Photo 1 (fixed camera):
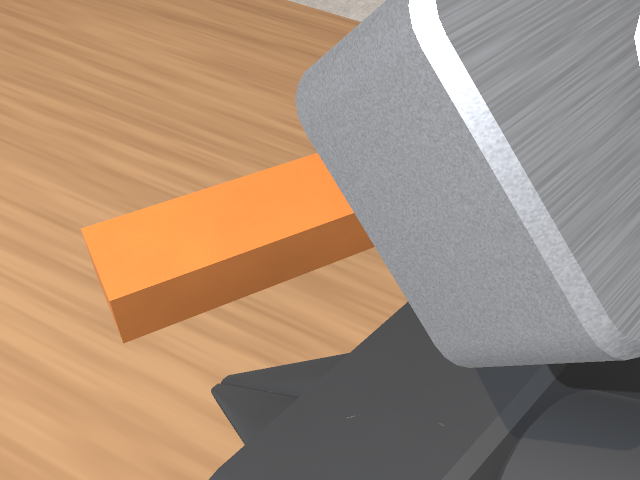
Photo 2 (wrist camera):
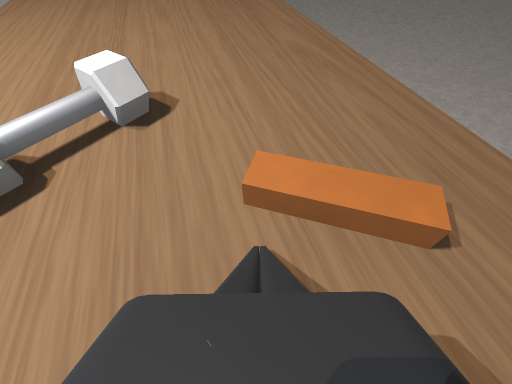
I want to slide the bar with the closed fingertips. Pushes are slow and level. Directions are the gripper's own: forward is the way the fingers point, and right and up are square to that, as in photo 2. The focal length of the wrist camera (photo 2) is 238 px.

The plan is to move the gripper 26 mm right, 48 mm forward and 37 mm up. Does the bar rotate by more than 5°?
Yes.

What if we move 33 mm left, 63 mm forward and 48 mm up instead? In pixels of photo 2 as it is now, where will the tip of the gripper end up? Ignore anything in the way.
[221, 170]
